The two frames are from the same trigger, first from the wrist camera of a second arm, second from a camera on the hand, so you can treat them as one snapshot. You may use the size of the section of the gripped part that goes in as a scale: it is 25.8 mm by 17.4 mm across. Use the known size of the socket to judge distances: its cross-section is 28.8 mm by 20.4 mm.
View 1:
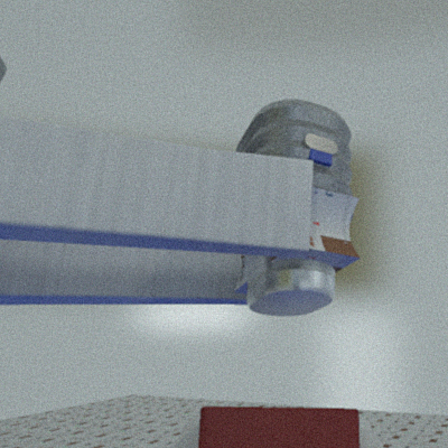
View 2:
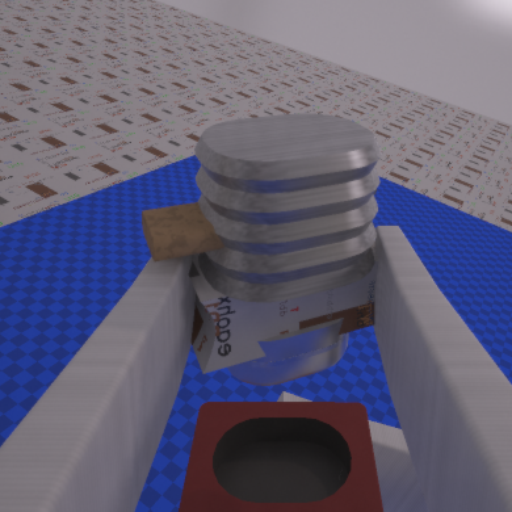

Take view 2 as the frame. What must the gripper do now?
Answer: Roll the gripped part 23 degrees clockwise, as seen from its rear end. Shift the gripped part 0.0019 m nearer to the camera. Then guide it straight in.

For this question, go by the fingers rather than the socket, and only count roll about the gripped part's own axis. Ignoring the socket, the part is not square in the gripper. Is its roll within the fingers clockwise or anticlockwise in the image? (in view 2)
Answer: Anticlockwise

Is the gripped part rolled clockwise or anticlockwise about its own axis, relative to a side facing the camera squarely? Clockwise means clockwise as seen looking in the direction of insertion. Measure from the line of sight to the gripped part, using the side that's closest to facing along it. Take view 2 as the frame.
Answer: anticlockwise
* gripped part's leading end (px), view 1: x=289, y=304
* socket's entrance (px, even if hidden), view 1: x=279, y=411
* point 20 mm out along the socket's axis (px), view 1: x=281, y=324
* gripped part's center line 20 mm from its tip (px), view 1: x=290, y=226
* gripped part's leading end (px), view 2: x=285, y=349
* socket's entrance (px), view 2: x=282, y=456
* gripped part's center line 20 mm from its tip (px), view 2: x=286, y=259
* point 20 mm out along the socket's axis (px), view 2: x=283, y=376
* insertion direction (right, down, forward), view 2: [-0.02, 0.96, 0.28]
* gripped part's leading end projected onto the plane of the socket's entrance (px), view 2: x=283, y=448
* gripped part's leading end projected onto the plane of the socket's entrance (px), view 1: x=288, y=411
